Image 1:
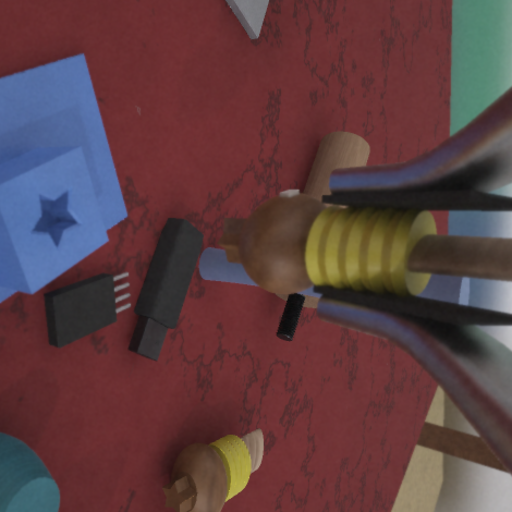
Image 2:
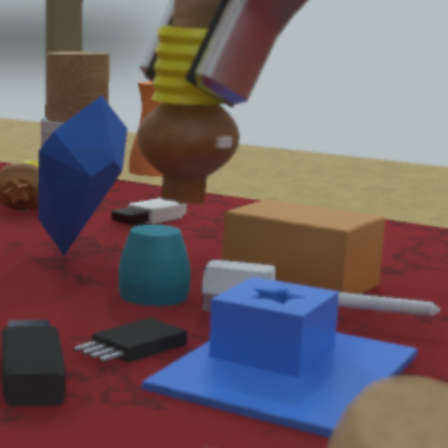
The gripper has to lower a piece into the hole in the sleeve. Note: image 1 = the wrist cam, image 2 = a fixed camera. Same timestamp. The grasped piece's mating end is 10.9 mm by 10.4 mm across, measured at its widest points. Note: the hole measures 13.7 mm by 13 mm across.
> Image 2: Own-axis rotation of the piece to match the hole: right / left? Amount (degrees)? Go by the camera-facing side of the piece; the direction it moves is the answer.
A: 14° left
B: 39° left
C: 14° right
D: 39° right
C
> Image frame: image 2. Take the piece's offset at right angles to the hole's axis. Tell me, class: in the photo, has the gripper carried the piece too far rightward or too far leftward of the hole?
It has carried it too far leftward.
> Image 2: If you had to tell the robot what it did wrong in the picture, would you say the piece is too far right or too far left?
I'd say it's too far left.
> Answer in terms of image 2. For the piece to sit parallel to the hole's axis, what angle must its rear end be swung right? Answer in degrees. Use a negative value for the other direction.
-3
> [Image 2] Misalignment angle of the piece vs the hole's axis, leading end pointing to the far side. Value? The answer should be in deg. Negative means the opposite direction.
-1
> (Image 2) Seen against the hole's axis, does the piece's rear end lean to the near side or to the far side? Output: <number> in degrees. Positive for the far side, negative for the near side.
1
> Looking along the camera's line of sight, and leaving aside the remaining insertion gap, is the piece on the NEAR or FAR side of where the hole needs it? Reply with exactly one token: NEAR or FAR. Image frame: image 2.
NEAR
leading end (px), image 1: (229, 238)
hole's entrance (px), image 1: (57, 217)
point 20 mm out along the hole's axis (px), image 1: (120, 223)
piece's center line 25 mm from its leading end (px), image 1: (330, 245)
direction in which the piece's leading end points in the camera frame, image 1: [-0.74, -0.05, 0.67]
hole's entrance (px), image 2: (276, 295)
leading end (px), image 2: (183, 200)
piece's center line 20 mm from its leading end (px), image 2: (190, 121)
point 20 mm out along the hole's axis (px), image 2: (280, 222)
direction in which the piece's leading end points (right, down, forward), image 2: [-0.06, 0.97, 0.24]
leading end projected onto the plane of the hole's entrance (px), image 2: (179, 308)
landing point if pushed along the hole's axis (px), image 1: (141, 229)
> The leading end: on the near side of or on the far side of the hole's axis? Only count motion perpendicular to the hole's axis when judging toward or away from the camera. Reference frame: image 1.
far side
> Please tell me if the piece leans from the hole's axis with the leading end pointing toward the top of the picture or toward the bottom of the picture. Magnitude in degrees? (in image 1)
1° down
